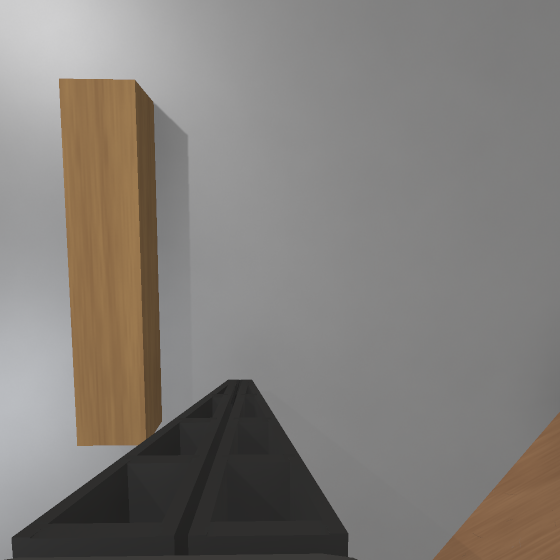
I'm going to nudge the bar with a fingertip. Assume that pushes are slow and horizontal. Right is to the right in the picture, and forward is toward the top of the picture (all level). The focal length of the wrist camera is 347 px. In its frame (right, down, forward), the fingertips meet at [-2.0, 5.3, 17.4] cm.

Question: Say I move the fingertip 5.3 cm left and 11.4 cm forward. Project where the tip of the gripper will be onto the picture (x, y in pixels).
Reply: [124, 151]

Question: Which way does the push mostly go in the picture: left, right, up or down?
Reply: up

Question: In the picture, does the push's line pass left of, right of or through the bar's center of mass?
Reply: Right of it

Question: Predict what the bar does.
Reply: It slides, and turns counterclockwise by about 10° (seen from above).

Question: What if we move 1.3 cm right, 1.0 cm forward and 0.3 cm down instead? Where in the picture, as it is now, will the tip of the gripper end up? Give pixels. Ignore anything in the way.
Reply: [265, 365]

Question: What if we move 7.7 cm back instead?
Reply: [241, 529]

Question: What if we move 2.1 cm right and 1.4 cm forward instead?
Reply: [281, 359]
